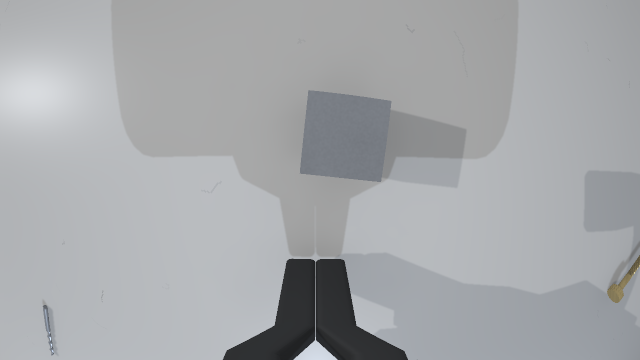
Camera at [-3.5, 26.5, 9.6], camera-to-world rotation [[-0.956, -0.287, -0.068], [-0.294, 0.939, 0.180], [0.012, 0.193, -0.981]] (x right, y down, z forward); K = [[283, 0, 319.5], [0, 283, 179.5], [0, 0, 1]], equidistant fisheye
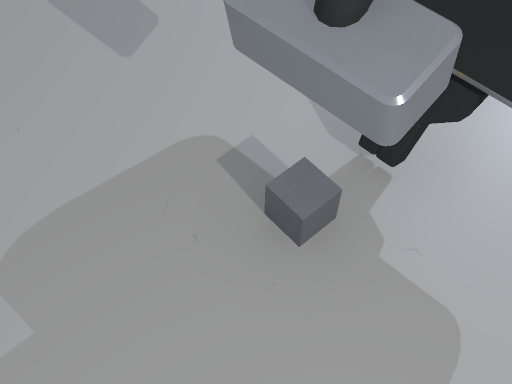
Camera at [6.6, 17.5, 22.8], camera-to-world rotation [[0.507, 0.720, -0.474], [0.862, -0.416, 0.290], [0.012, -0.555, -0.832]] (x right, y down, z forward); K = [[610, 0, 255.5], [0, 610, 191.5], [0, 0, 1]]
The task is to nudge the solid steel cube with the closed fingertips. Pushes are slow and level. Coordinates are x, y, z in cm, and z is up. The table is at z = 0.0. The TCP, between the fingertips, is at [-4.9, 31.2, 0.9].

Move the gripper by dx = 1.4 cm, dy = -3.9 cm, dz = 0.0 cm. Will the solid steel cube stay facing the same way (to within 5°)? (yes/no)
no

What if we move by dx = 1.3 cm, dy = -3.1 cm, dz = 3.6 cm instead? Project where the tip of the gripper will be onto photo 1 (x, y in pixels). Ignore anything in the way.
[297, 212]
